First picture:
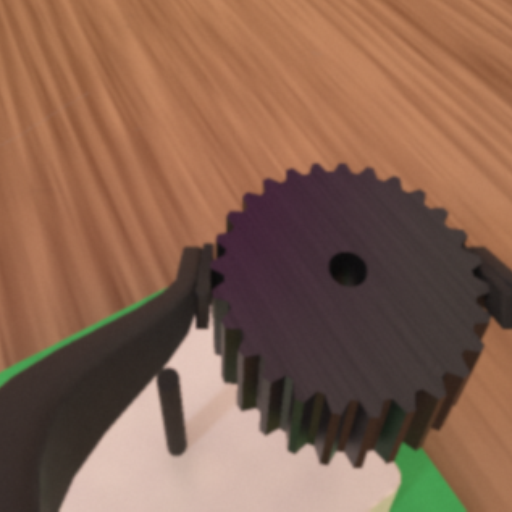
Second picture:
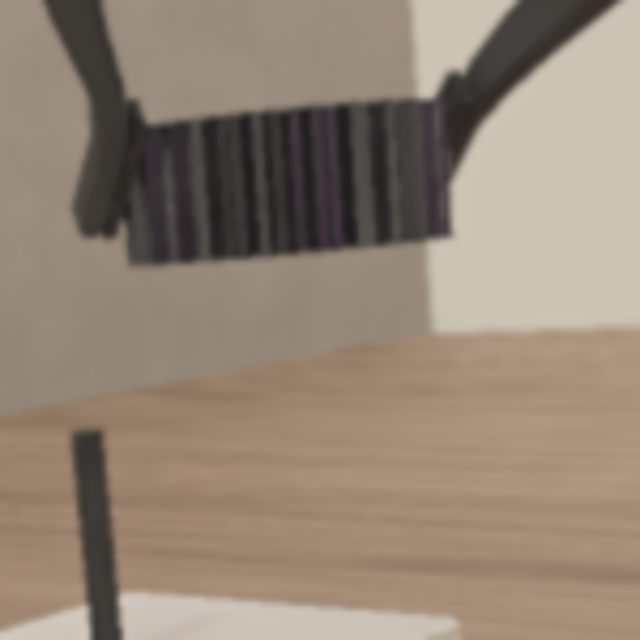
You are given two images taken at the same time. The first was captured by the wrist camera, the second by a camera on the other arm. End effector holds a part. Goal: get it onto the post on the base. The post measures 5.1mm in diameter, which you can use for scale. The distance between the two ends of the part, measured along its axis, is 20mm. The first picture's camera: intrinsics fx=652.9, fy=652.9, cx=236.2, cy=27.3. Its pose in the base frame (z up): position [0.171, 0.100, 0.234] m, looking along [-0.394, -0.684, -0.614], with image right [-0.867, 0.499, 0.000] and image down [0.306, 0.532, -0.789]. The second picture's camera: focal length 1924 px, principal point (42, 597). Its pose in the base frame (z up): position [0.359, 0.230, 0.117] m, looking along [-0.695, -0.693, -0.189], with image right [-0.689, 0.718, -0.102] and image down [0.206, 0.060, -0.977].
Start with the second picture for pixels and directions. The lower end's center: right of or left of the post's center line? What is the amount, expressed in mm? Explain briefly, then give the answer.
Lower end at (289, 252), post at (86, 430)
Gap along the axis ≈ 22.6 mm
Pushed straight on, it lands at (300, 402)
Its miss has a component of 215.7 px right
Scale that way ≈ 6.68 px/mm
Offset = 215.7 / 6.68 = 32.3 mm
=> Right, 32.3 mm

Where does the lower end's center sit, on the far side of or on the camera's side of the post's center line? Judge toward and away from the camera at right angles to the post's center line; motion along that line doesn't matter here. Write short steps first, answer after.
The second picture: lower end at (289, 252), post at (86, 430)
The first picture: lower end at (336, 326), post at (167, 379)
Let g be the gap along the axis, d the offset away from the second picture's camera, and s the offset to the right in the second picture
s ≈ 32.3 mm
In the second picture it looks 23.6 mm out along the axis: 0.99 g + 0.11 d - 0.01 s = 23.6
In the first picture it looks 2.4 mm out along the axis: 0.41 g + 0.76 d - 0.5 s = 2.4
Solving: g = 22.8 mm, d = 12.1 mm
=> Far side
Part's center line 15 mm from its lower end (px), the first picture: (344, 284)
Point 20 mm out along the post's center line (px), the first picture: (161, 333)
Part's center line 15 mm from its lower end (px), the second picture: (282, 150)
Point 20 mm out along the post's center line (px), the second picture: (73, 294)
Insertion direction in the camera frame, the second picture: [0.10, 0.98, 0.19]
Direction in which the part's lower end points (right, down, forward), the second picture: [0.09, 0.98, 0.19]
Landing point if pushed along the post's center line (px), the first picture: (326, 379)

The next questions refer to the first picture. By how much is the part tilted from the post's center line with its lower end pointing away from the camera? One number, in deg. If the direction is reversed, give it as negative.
0
